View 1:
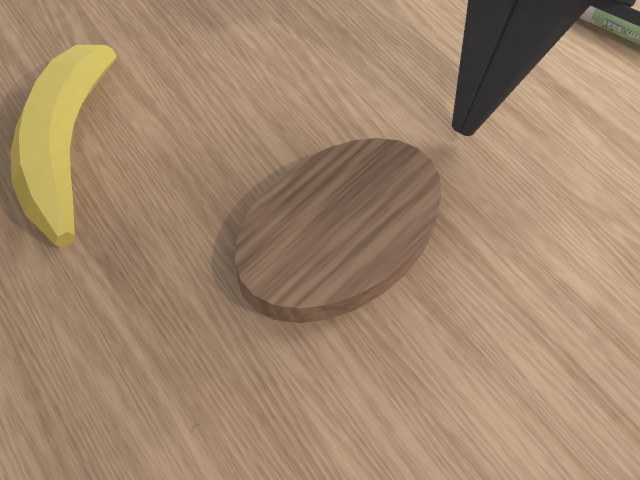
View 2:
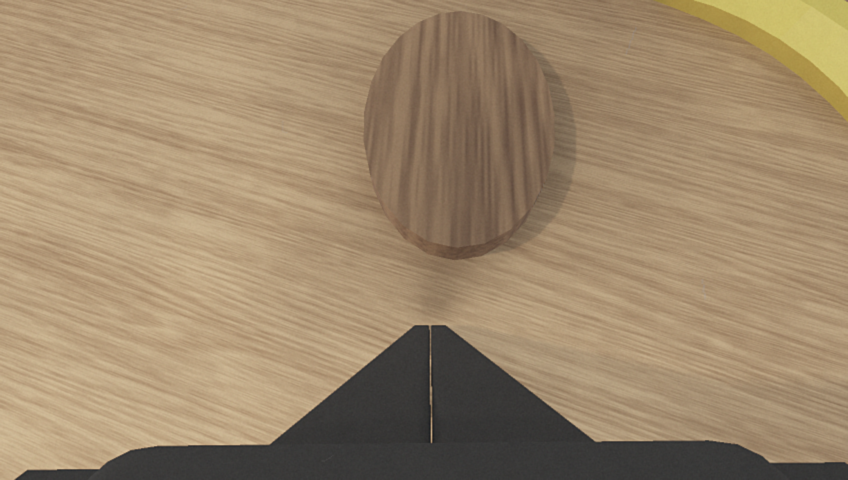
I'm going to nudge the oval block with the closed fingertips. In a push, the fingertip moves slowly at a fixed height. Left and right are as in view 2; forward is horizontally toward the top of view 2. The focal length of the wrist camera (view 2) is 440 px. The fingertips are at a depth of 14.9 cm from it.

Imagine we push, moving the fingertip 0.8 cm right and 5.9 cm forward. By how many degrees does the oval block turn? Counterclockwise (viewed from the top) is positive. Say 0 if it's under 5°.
0
